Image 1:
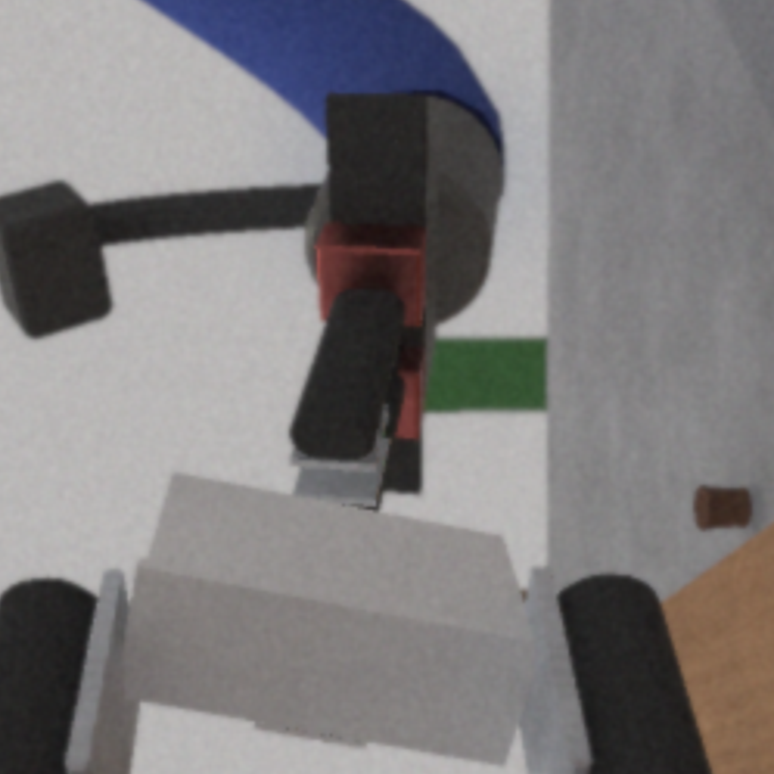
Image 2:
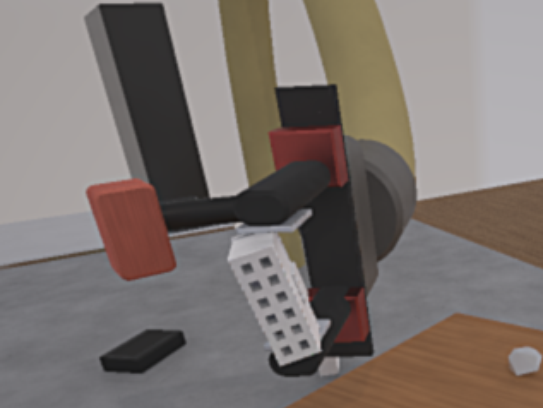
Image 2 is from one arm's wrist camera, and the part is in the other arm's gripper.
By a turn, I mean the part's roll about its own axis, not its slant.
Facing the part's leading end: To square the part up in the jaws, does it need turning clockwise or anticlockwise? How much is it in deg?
13 deg clockwise

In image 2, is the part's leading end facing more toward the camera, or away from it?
toward

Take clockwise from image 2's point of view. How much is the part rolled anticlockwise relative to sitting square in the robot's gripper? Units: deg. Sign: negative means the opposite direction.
13

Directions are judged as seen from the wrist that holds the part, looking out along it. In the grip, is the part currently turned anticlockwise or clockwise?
clockwise
